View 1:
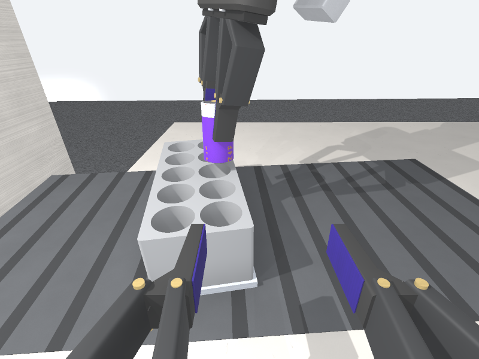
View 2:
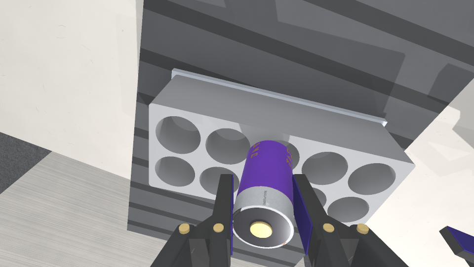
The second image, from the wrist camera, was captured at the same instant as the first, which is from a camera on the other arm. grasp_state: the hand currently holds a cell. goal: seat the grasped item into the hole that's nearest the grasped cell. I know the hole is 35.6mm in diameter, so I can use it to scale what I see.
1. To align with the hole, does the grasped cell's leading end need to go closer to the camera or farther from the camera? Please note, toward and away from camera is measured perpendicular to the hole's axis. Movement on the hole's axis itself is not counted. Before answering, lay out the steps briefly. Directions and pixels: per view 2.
View 2: tip at [269, 159], hole at [276, 158]
View 1: tip at [218, 158], hole at [214, 170]
Let g be the gap along the axis, d the offset away from view 2's camera, and s the offset to the right in view 2
s ≈ -5.5 mm
In view 2 it looks 0.2 mm out along the axis: 0.64 g + 0.77 d + 0.02 s = 0.2
In view 1 it looks 13.1 mm out along the axis: 0.89 g - 0.17 d - 0.42 s = 13.1
Solving: g = 10.5 mm, d = -8.3 mm
Answer: farther
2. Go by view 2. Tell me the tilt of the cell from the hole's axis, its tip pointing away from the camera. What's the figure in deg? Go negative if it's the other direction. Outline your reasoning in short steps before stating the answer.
Tip at [269, 159]
50 mm back along its center line: [263, 212]
If it were straight, that would be at [271, 216]
The difference has a component of 4.3 px closer to the camera
At about 1.16 px/mm, that's 4.3 / 1.16 = 3.7 mm
Its back end leans asin(3.7 / 50) = 4° that way, so its tip points farther from the camera
Answer: 4
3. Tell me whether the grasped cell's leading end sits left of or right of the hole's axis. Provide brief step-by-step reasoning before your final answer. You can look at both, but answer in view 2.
Tip at [269, 159], hole at [276, 158]
Gap along the axis ≈ 10.5 mm
Pushed straight in, it lands at [268, 150]
Its miss has a component of 7.1 px left
Scale that way ≈ 1.29 px/mm
Offset = 7.1 / 1.29 = 5.5 mm
Answer: left
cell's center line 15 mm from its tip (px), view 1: [218, 145]
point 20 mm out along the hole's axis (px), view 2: [278, 176]
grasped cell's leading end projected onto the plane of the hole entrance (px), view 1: [219, 166]
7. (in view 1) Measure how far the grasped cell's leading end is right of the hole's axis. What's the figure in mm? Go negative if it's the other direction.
5.7
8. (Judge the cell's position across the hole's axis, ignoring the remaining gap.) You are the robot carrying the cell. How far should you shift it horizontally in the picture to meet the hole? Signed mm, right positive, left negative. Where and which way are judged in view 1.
-5.7 mm
